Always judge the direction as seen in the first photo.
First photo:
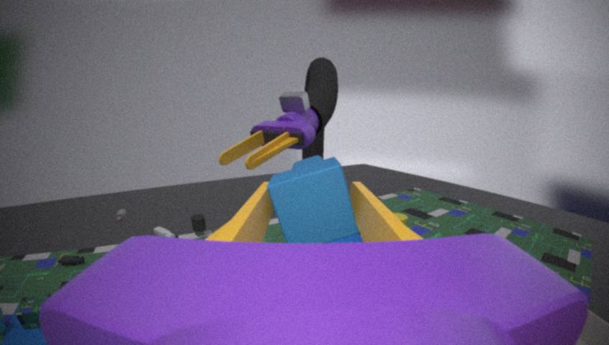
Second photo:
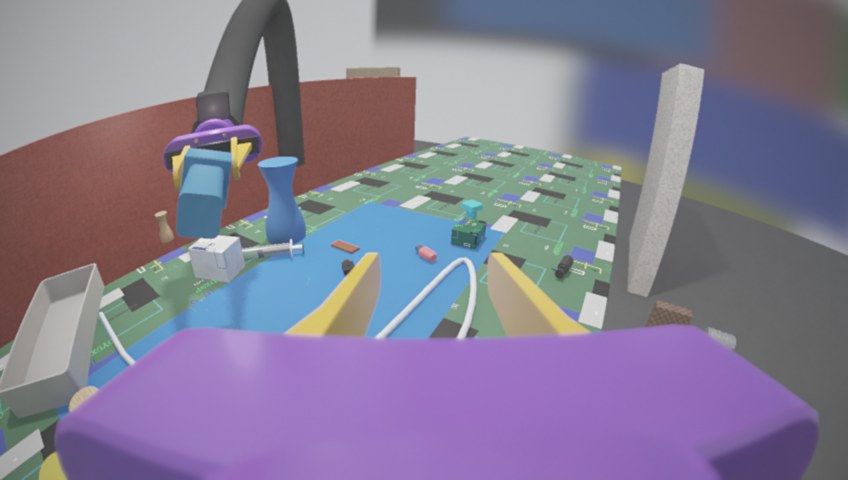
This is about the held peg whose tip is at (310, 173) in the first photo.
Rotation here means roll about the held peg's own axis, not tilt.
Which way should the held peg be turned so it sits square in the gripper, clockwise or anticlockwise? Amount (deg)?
clockwise, 16.8 degrees
